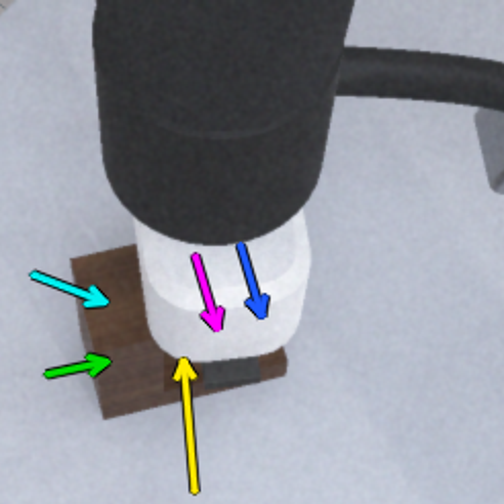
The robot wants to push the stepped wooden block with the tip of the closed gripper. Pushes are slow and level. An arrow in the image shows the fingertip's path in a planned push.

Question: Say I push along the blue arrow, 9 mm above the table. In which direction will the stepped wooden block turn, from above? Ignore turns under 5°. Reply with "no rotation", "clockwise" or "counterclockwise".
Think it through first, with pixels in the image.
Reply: The push goes from (240, 245) to (261, 315).
In the image, it goes mostly down.
The center of mass is at (148, 337). Projected to the push's height, it's at (149, 353).
The push's line passes right of the center of mass.
Pushing down, right of the center of mass, turns it clockwise.
Answer: clockwise
